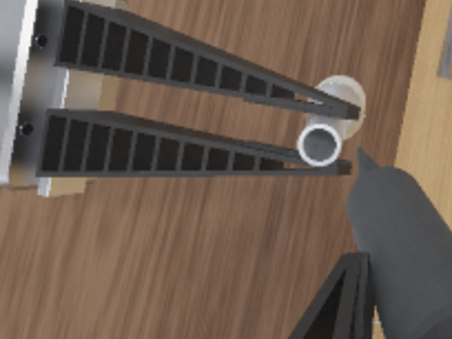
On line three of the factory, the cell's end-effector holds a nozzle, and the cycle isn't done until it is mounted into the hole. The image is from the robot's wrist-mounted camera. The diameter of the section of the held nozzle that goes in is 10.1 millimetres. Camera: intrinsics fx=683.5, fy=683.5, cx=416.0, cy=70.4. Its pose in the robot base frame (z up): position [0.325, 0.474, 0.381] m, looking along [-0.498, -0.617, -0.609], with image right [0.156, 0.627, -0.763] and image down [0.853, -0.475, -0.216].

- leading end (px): (359, 150)
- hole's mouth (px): (319, 144)
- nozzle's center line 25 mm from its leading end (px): (370, 173)
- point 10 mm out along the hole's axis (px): (316, 151)

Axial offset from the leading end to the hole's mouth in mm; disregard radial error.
Can't tell exactly from nearly end-on: probably 5 to 28 mm. A side view would help.
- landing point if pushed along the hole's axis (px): (360, 143)
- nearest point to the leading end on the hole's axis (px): (316, 152)

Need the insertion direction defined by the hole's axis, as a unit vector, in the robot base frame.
[-0.58, -0.60, -0.55]

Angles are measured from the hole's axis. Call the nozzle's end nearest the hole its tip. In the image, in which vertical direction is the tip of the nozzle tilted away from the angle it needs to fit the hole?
Up

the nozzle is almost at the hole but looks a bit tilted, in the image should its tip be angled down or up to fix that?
its tip should be angled down.

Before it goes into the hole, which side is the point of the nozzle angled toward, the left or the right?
It's angled toward the left.

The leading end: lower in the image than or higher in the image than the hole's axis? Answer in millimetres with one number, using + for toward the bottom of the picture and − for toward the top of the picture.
-0.3

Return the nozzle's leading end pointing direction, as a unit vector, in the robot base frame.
[-0.63, -0.66, -0.41]

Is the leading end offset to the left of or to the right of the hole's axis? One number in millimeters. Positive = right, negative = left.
+12.9

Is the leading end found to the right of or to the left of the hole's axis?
right
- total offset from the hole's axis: 12.9 mm
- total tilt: 9°
